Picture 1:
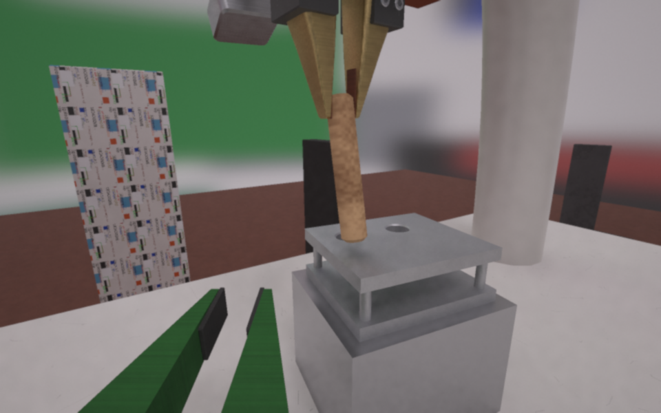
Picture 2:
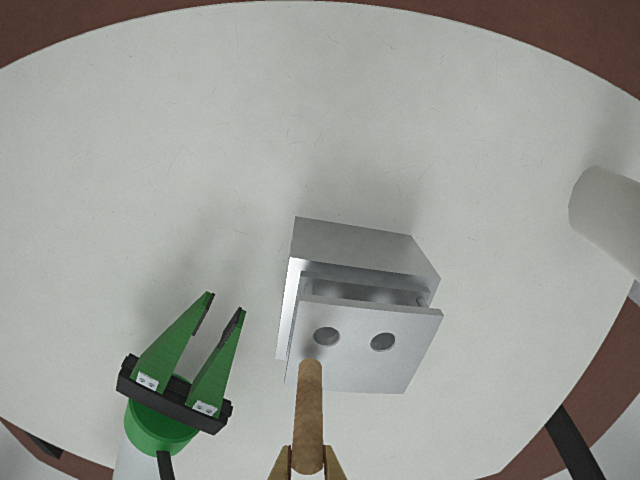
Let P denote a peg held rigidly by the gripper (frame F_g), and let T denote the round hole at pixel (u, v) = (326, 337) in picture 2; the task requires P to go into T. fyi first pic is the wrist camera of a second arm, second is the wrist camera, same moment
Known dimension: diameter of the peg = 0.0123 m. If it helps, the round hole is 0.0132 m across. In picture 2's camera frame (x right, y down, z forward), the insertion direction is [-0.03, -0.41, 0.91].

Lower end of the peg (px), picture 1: (354, 240)
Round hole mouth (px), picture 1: (348, 236)
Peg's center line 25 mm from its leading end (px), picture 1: (348, 187)
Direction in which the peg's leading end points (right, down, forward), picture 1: [0.12, 0.98, 0.13]
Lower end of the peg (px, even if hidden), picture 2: (310, 365)
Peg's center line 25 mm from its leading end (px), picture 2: (309, 397)
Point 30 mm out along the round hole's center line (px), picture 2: (329, 382)
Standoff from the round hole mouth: 4.6 mm
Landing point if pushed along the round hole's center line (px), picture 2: (310, 359)
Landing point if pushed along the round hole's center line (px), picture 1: (354, 249)
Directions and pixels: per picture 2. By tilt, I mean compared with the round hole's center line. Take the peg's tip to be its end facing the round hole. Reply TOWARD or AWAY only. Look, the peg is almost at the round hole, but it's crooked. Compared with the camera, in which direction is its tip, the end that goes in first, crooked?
AWAY
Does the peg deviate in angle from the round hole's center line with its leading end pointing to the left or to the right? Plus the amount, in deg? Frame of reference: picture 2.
Right, 1.1 degrees
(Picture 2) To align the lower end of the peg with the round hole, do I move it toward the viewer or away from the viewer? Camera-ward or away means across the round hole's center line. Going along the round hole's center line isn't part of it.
Toward
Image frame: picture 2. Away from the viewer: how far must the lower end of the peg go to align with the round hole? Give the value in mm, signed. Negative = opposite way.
-16.1
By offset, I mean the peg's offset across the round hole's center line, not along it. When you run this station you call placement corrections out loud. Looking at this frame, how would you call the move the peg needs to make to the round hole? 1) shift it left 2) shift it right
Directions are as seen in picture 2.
2
